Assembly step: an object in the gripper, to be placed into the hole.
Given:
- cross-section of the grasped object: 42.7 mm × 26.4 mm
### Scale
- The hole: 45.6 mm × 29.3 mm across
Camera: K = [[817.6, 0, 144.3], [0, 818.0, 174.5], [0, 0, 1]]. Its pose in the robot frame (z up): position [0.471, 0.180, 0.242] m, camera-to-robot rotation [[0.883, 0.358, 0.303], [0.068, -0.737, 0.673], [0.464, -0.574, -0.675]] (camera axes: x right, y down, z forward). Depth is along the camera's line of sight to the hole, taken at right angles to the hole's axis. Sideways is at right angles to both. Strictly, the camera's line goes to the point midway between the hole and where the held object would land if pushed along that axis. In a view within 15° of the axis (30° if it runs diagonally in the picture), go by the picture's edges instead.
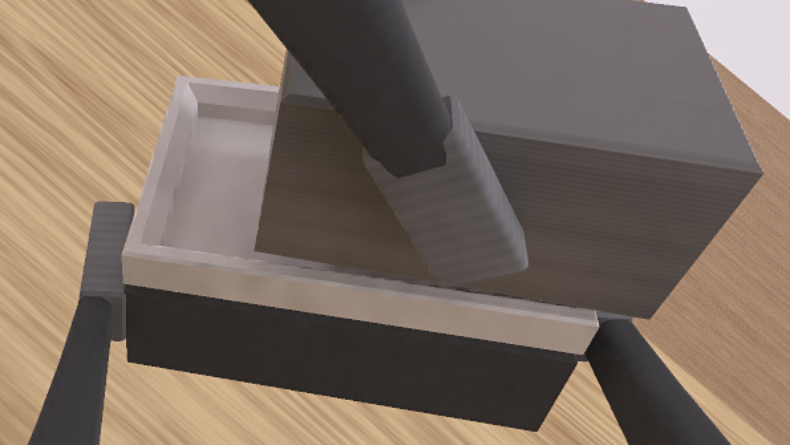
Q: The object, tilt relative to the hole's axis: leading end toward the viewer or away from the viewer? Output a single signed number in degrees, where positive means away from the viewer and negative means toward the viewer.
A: +1
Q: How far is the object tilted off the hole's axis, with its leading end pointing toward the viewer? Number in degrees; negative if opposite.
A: -1
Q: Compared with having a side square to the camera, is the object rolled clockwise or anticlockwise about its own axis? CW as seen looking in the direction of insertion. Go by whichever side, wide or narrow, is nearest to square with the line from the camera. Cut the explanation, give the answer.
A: anticlockwise
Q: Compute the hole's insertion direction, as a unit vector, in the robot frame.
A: [0.48, -0.08, -0.87]
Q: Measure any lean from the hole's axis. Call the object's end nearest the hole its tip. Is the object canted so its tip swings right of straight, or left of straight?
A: Left
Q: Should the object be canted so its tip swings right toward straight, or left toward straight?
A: Right
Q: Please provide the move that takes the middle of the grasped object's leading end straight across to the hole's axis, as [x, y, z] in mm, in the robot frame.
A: [-8.0, 5.7, -5.0]
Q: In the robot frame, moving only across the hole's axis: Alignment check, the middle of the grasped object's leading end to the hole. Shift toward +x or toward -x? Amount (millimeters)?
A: -x, 8.0 mm
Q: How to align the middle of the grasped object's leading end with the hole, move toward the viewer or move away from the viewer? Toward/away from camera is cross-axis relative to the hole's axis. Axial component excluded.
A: away
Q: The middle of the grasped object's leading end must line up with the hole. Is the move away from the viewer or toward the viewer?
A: away
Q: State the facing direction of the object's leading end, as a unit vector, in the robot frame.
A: [0.45, -0.05, -0.89]
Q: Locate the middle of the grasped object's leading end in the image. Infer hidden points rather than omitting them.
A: [439, 203]
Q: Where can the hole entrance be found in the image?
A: [353, 178]
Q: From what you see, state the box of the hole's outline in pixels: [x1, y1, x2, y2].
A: [159, 91, 557, 291]
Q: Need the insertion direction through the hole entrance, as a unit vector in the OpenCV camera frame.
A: [0.02, 0.74, 0.68]
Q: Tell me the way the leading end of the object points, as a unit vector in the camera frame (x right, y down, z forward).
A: [-0.02, 0.71, 0.71]
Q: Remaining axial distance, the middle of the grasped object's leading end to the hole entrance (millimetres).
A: 1.4 mm
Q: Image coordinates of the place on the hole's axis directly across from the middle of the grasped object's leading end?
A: [355, 170]
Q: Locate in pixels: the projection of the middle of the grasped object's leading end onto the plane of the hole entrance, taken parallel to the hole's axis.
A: [436, 212]
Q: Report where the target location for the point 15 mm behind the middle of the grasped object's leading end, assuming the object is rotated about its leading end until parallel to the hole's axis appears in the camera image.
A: [469, 107]
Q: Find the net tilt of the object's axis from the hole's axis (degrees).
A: 3°
